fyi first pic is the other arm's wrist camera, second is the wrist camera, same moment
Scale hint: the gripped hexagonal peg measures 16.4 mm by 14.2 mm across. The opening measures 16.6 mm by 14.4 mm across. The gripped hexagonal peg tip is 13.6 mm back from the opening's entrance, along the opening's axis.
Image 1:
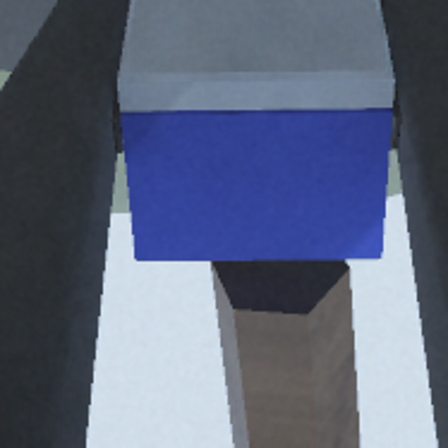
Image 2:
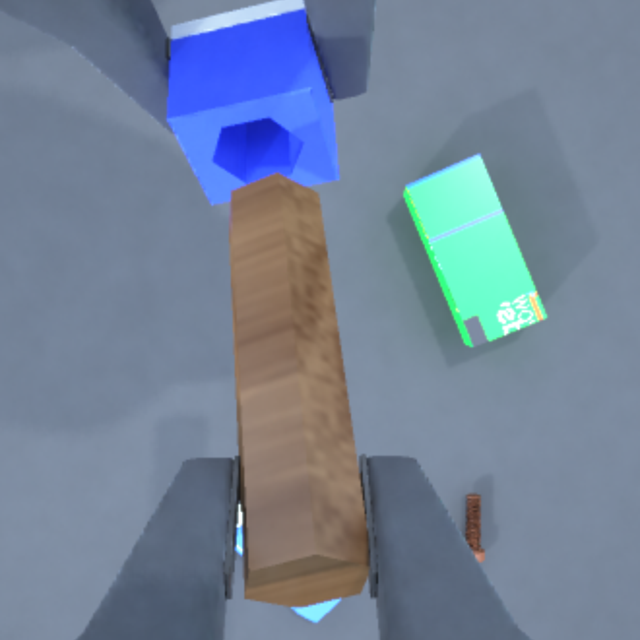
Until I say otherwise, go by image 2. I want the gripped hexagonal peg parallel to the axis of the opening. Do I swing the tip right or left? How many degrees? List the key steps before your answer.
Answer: Tip at (273, 210)
50 mm back along its center line: (297, 482)
If it were straight, that would be at (283, 502)
The difference has a component of 14.4 px right
At about 7.7 px/mm, that's 14.4 / 7.7 = 1.9 mm
Its tail end leans asin(1.9 / 50) = 2° that way, so its tip points left
Final answer: 2° right
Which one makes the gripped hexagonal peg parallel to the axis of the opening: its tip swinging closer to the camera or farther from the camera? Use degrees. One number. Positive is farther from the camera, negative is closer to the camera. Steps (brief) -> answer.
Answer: If it were straight, the gripped hexagonal peg would be seen about 50° from end-on
It's seen about 43° from end-on
Its tail end leans 50 - 43 = 7° closer to the camera, so its tip points farther from the camera
Final answer: -7
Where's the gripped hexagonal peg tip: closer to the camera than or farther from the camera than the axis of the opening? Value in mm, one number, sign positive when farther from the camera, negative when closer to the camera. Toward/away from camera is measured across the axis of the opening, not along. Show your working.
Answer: Image 2: tip at (273, 210), opening at (257, 152)
Image 1: tip at (279, 262), opening at (257, 177)
Let g be the gap along the axis, d the offset away from image 2's camera, and s the offset to the right in image 2
s ≈ 2.3 mm
In image 2 it looks 9.4 mm out along the axis: 0.72 g + 0.7 d - 0.01 s = 9.4
In image 1 it looks 9.3 mm out along the axis: 0.69 g - 0.7 d - 0.18 s = 9.3
Solving: g = 13.6 mm, d = -0.5 mm
Final answer: -0.5
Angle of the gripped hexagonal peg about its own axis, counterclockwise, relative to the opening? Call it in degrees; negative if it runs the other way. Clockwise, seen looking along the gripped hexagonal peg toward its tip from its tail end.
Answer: +9
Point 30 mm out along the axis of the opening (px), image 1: (259, 354)
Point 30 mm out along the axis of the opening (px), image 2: (261, 296)
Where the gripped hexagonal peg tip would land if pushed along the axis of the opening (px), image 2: (270, 149)
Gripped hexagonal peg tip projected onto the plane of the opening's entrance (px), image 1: (279, 177)
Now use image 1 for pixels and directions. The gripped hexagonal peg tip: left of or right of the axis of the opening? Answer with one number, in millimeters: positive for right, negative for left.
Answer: +2.4
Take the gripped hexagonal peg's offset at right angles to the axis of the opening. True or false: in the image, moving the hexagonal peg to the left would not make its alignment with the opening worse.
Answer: True
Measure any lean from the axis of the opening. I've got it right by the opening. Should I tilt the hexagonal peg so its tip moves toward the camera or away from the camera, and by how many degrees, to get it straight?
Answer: Tip toward the camera, 6°
